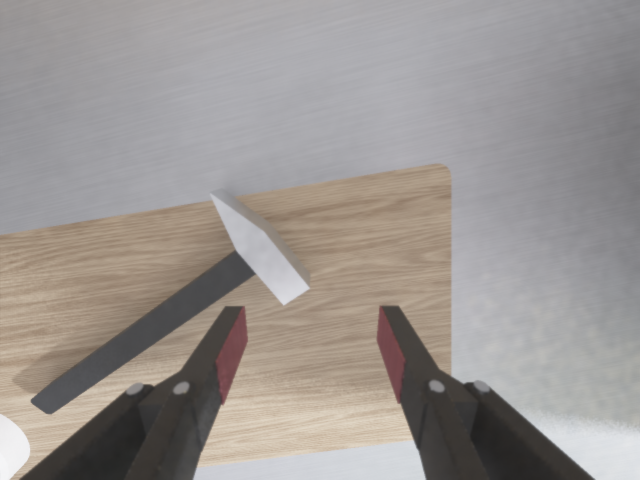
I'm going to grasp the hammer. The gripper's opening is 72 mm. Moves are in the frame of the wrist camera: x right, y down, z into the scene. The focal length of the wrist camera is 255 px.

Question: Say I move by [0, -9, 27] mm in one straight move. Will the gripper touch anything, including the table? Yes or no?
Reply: No
